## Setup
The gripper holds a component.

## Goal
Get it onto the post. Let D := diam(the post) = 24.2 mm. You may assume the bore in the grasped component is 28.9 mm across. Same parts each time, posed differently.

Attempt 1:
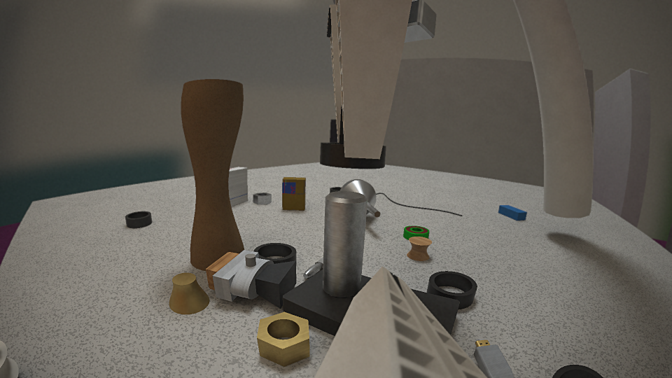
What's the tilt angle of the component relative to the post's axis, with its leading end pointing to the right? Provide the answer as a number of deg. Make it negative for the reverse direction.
0

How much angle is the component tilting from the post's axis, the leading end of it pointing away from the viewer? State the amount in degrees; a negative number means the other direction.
0
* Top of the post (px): [346, 194]
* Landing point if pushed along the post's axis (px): [350, 194]
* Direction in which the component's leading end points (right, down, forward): [-0.05, 0.98, 0.20]
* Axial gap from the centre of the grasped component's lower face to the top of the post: 17.1 mm

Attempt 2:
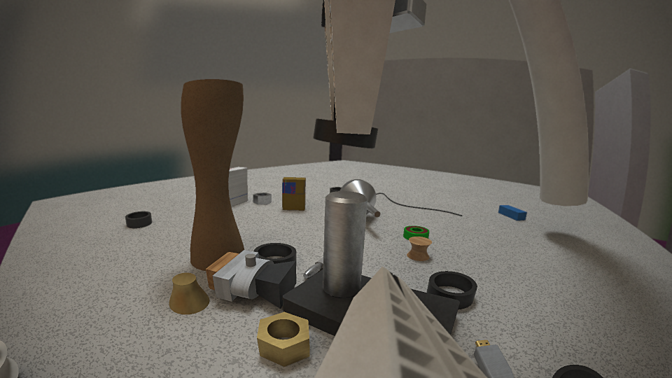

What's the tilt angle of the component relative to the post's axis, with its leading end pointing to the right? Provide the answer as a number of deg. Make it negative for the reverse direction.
-6

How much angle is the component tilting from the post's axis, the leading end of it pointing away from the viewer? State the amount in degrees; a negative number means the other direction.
2
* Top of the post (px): [346, 194]
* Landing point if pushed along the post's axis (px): [341, 191]
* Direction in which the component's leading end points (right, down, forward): [-0.16, 0.96, 0.23]
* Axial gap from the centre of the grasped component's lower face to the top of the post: 28.9 mm
